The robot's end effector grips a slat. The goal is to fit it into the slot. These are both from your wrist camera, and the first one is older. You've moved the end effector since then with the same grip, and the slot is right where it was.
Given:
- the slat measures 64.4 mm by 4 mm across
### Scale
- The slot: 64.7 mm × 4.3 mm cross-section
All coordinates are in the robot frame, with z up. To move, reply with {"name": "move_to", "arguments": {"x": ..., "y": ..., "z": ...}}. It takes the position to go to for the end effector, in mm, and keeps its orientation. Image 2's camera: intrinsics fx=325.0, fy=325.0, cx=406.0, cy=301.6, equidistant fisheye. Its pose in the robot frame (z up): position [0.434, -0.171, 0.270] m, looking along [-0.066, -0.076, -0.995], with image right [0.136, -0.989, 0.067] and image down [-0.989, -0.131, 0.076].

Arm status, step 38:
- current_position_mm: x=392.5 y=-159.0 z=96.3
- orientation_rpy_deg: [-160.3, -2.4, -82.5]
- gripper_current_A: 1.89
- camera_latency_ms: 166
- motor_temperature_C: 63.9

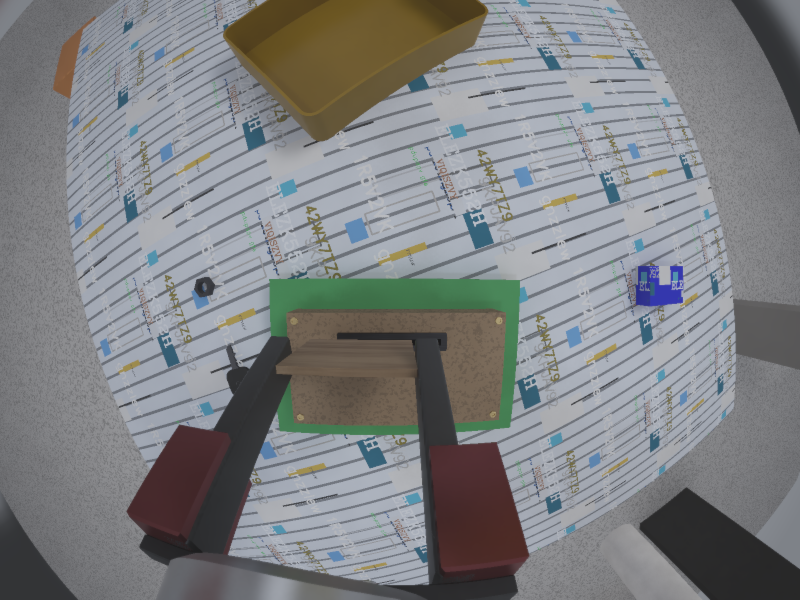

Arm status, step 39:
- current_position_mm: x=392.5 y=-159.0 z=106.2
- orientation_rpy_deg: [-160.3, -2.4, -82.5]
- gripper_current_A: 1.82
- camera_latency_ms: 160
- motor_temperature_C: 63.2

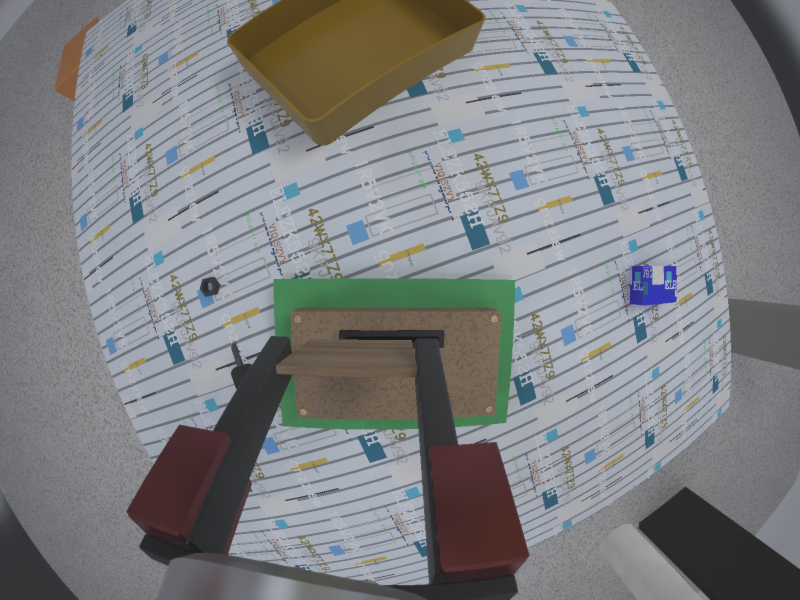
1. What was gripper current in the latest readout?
1.82 A
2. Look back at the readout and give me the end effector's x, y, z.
x=392.5 y=-159.0 z=106.2
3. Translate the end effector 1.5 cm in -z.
{"name": "move_to", "arguments": {"x": 392.5, "y": -159.0, "z": 91.2}}
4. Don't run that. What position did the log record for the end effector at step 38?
x=392.5 y=-159.0 z=96.3
